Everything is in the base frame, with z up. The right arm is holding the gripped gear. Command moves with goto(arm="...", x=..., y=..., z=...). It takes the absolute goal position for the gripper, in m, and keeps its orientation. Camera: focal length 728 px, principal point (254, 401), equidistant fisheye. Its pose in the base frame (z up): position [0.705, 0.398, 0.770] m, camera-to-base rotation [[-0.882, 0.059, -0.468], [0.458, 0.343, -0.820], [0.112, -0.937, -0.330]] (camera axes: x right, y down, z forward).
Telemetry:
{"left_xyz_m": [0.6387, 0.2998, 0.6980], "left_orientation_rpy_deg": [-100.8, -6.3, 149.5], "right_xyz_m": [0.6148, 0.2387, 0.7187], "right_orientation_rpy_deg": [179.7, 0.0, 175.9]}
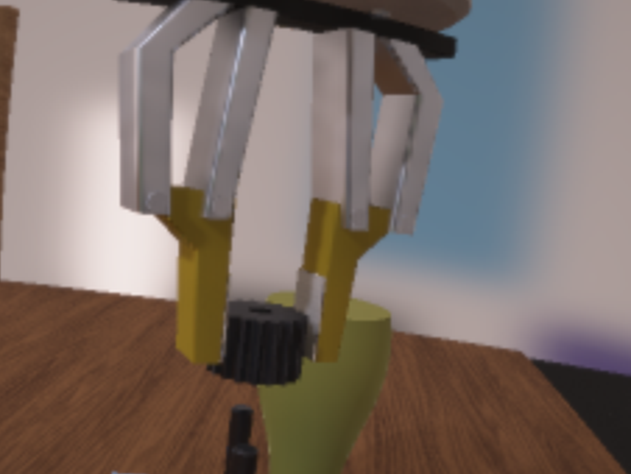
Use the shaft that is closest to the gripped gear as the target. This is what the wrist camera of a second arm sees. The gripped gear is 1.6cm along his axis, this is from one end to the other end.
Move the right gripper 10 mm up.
goto(arm="right", x=0.6148, y=0.2387, z=0.7287)
